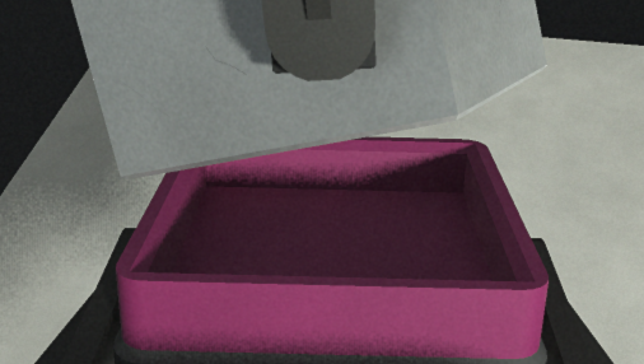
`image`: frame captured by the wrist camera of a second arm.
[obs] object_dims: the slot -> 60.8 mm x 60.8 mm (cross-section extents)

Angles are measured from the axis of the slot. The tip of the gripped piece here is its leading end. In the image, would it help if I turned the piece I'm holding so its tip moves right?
No
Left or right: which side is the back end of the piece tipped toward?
Left
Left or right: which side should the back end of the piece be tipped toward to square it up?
Right
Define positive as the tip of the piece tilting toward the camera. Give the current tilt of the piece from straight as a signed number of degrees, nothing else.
14
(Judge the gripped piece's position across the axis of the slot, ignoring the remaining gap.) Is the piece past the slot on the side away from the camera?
No
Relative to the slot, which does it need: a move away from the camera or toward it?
away
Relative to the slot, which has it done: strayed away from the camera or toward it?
toward
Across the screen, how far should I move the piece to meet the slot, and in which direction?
3.0 mm to the left
